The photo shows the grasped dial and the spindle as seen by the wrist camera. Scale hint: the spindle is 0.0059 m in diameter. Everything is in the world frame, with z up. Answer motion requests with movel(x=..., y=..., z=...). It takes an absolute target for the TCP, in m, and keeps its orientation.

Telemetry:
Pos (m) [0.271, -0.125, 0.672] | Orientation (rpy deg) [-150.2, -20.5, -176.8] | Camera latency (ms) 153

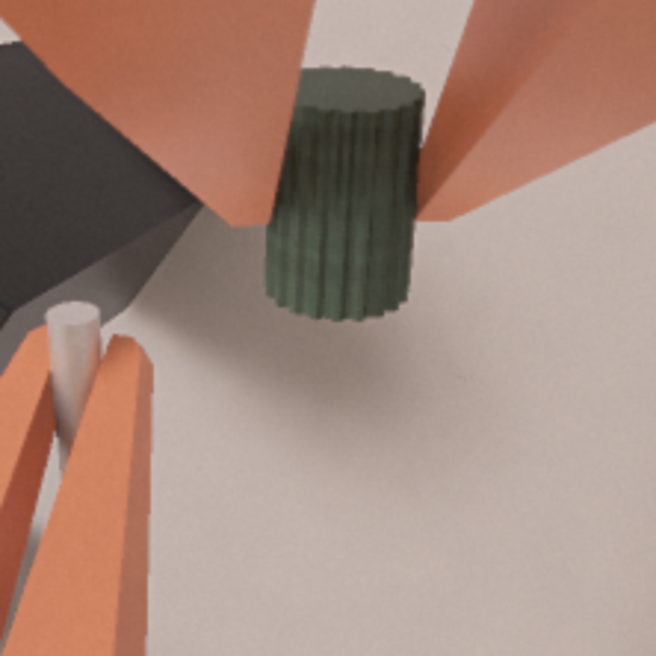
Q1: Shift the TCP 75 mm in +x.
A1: movel(x=0.346, y=-0.125, z=0.672)

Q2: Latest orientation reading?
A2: [-150.2, -20.5, -176.8]
